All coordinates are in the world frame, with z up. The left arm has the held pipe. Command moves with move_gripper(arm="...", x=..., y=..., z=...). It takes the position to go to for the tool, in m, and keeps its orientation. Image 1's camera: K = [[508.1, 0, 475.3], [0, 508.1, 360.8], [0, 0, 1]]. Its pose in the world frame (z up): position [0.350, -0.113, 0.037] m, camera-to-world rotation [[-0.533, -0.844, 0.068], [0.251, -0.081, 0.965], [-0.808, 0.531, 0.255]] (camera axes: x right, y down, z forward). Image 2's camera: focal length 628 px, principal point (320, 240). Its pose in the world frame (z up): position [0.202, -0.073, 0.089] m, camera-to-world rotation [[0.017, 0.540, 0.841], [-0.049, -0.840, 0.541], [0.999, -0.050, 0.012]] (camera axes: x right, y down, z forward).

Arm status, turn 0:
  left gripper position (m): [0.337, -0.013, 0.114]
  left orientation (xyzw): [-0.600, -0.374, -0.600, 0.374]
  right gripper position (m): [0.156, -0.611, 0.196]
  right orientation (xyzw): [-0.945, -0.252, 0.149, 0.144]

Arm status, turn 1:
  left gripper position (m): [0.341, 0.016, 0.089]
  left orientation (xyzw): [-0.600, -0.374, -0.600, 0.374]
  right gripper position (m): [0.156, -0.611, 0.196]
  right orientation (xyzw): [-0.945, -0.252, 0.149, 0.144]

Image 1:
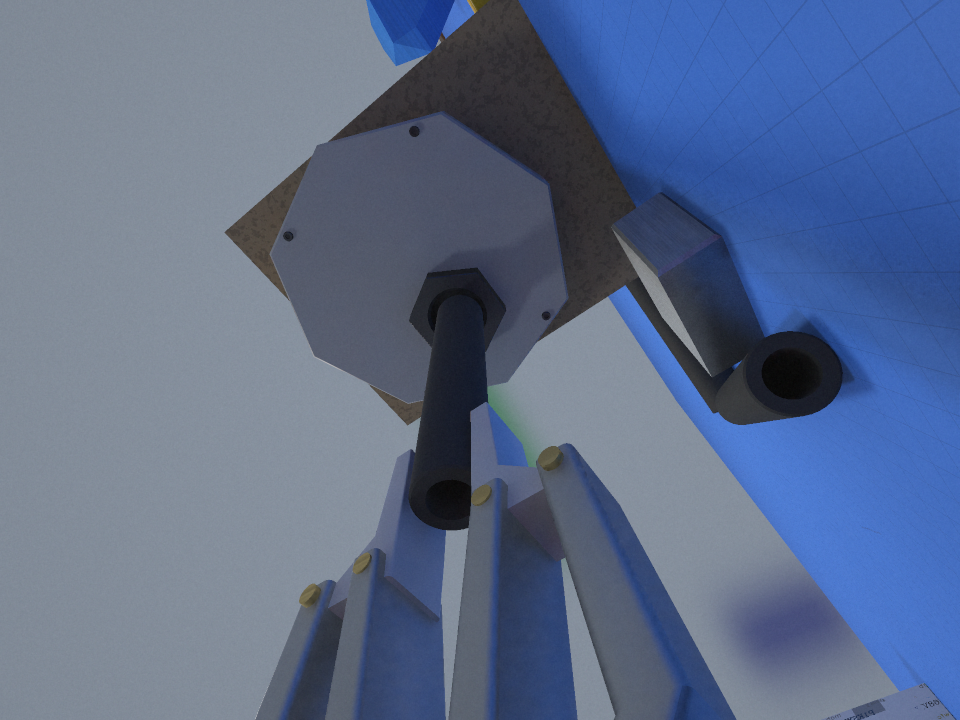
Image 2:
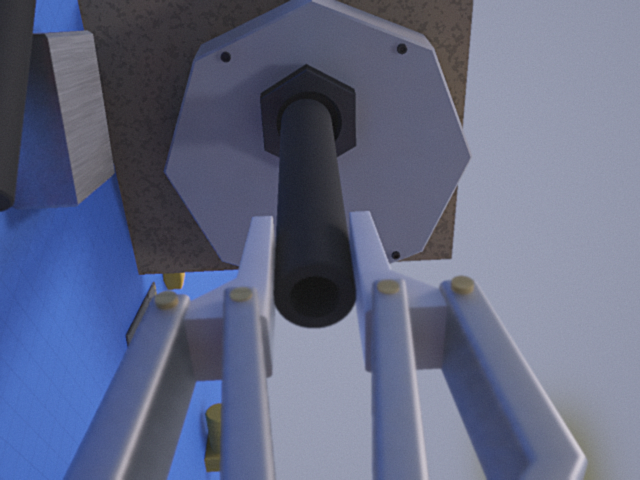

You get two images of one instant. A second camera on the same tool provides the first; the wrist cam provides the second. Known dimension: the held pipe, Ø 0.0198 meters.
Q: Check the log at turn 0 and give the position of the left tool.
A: [0.337, -0.013, 0.114]
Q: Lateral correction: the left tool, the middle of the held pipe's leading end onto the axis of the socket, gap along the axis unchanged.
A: move_gripper(arm="left", x=0.341, y=0.016, z=0.090)
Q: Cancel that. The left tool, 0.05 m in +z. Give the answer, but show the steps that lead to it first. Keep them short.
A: Now at [0.341, 0.016, 0.089]
Move by [0.000, 0.000, 0.050]
x: 0.341 + 0.000 = 0.341
y: 0.016 + 0.000 = 0.016
z: 0.089 + 0.050 = 0.139
Final answer: move_gripper(arm="left", x=0.341, y=0.016, z=0.139)
